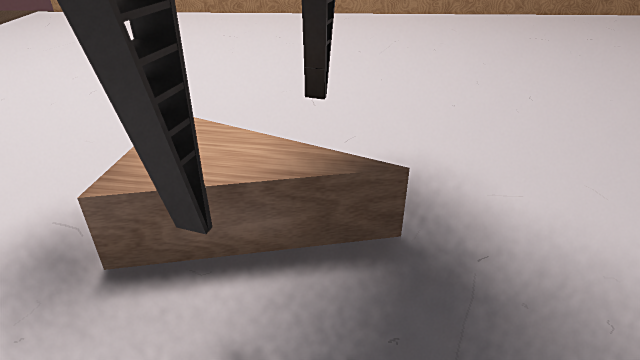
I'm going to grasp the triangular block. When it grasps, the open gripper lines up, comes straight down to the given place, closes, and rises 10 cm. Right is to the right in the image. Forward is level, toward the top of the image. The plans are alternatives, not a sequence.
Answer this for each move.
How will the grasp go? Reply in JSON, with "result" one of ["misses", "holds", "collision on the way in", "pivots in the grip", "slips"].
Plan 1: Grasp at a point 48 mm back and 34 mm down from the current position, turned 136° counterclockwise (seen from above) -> {"result": "misses"}
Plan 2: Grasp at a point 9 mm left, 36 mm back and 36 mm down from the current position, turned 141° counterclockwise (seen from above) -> {"result": "collision on the way in"}
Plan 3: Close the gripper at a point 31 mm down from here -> {"result": "holds"}
